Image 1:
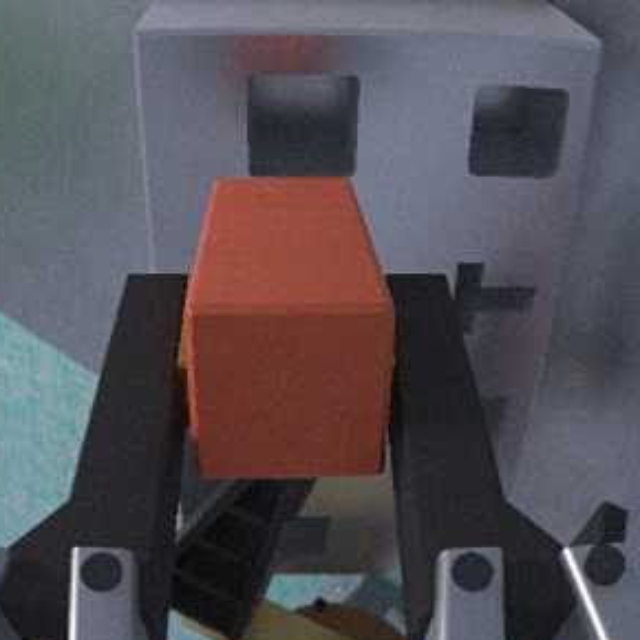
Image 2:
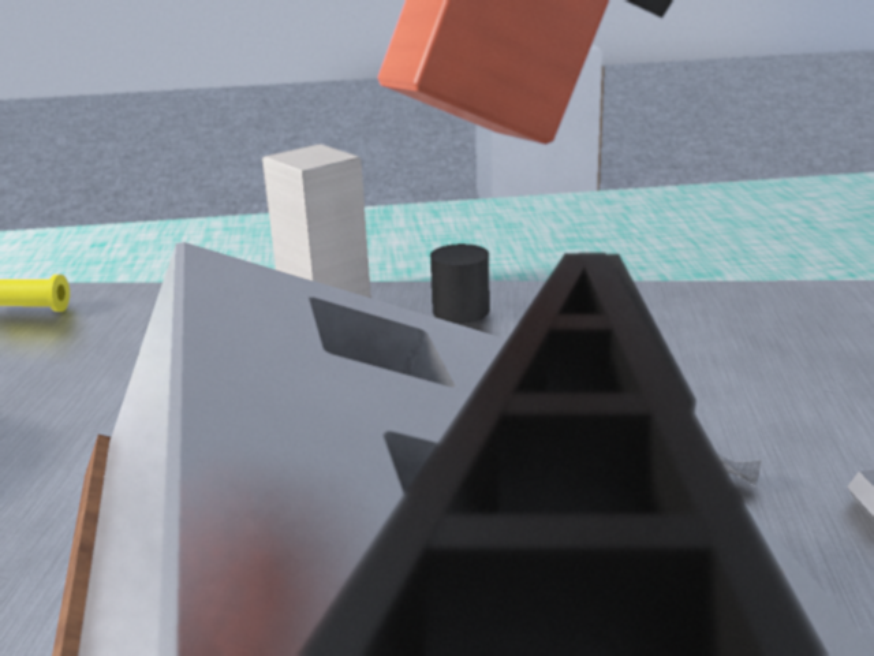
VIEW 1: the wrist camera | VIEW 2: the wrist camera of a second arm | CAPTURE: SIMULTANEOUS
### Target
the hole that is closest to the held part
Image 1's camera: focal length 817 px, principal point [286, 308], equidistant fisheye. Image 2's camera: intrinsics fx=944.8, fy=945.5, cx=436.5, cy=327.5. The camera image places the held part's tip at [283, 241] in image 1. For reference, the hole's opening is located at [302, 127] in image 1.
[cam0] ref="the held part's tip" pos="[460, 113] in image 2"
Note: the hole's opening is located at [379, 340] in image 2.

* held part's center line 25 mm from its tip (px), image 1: [285, 296]
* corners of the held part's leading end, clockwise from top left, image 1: [219, 182], [346, 181], [343, 297], [223, 298]
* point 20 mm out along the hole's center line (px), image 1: [304, 161]
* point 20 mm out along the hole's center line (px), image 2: [421, 240]
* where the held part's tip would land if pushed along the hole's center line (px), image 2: [363, 348]
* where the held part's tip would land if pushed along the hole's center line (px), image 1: [283, 150]
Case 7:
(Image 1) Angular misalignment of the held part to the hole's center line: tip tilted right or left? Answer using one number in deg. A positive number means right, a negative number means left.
-1
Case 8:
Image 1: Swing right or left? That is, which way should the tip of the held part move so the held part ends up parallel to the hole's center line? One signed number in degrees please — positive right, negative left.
1
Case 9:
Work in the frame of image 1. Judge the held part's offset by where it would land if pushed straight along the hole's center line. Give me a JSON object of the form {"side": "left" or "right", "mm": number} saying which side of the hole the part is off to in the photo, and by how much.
{"side": "left", "mm": 4}
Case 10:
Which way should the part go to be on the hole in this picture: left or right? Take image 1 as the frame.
right
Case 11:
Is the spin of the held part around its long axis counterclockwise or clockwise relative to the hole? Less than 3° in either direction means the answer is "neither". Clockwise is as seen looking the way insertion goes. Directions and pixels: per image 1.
neither
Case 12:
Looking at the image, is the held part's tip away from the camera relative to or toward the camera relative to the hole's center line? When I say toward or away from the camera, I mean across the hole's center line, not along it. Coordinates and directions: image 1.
away
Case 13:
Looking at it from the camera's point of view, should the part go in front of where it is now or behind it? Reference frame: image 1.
front
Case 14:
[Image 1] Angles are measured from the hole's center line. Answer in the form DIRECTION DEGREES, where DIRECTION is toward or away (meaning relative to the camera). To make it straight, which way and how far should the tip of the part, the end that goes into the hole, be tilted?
toward 9
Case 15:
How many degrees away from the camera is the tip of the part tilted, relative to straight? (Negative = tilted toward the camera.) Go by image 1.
9°
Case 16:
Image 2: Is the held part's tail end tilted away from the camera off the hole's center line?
yes
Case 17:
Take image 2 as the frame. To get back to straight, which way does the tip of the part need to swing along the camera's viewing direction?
Away from the camera
